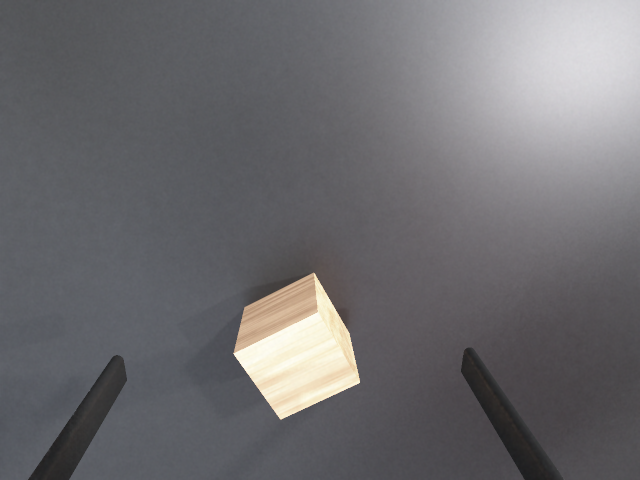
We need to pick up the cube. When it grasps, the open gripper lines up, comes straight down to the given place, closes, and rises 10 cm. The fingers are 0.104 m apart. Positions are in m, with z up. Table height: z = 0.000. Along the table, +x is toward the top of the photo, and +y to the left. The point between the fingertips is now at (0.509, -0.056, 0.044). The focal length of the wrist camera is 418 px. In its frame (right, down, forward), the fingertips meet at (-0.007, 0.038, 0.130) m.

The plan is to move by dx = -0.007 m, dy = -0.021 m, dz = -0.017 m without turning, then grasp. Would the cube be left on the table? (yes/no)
no

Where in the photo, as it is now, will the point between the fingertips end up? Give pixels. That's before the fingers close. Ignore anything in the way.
(357, 348)
